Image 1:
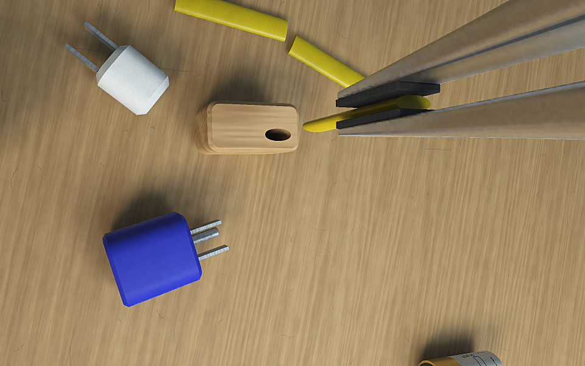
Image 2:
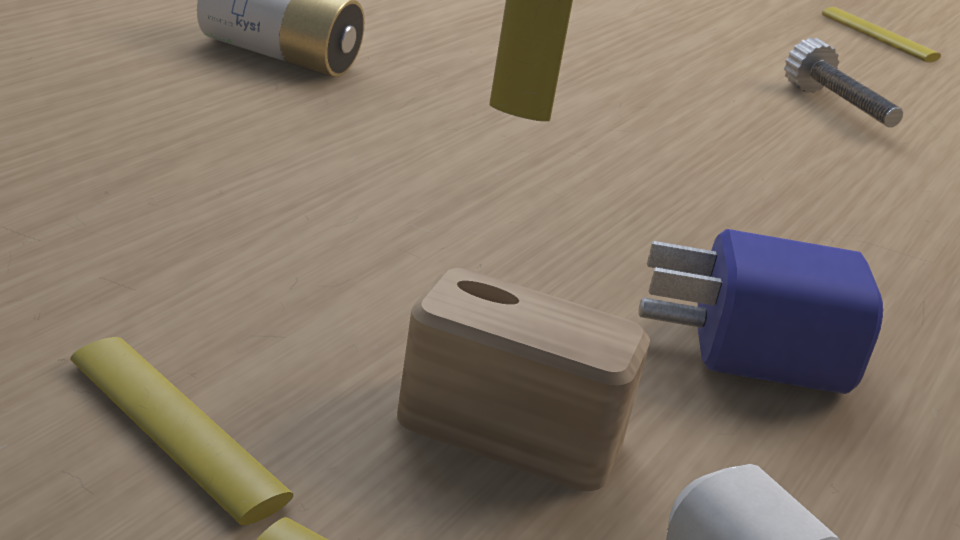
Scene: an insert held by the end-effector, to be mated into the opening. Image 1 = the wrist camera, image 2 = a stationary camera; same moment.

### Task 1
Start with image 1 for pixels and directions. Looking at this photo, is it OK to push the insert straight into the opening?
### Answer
Yes. It's lined up and straight, so guide it straight in.
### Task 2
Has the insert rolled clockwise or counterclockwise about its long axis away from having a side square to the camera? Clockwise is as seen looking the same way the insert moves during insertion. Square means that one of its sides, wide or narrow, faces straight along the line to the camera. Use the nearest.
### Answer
Clockwise
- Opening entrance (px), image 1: (278, 134)
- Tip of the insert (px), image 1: (316, 126)
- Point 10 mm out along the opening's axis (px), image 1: (286, 132)
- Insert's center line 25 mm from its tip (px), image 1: (349, 118)
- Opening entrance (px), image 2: (487, 292)
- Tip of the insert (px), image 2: (519, 112)
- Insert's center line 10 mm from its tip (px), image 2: (528, 60)
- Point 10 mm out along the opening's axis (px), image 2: (495, 249)
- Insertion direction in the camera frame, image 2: [-0.15, 0.85, 0.50]
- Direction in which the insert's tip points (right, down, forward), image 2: [-0.14, 0.85, 0.51]
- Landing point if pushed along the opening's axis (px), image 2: (487, 292)
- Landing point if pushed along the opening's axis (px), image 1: (278, 134)
